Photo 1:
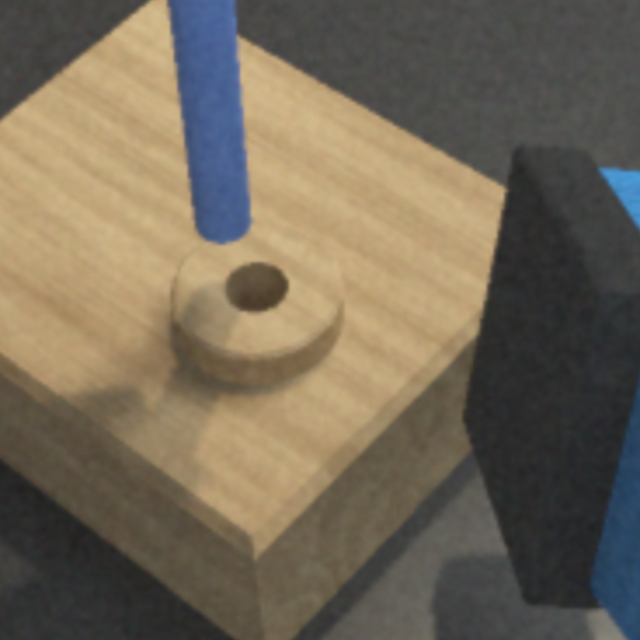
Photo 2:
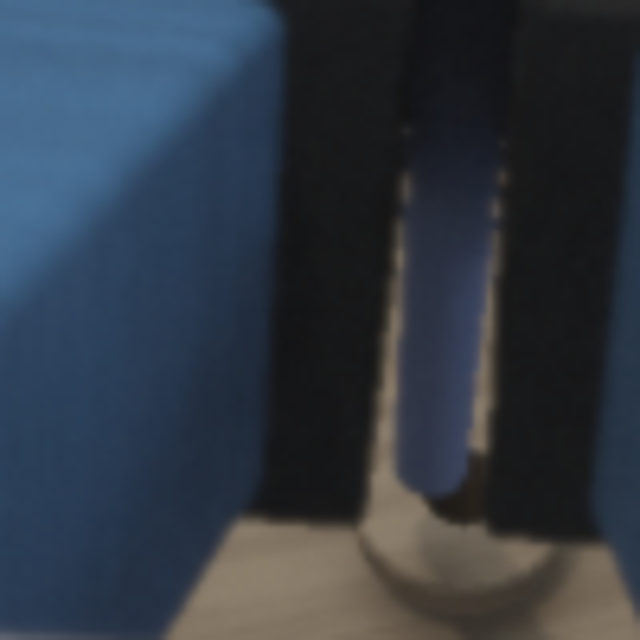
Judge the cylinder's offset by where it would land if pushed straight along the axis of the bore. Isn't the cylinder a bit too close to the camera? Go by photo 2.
Yes

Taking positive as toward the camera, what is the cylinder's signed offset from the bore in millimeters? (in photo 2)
+1 mm

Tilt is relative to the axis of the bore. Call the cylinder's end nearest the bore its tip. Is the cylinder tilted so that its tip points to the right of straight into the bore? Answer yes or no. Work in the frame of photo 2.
no

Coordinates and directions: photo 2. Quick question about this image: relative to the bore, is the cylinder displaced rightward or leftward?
It's displaced leftward.

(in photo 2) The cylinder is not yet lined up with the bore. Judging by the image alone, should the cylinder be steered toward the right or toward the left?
Toward the right

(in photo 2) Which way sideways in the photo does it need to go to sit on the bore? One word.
right
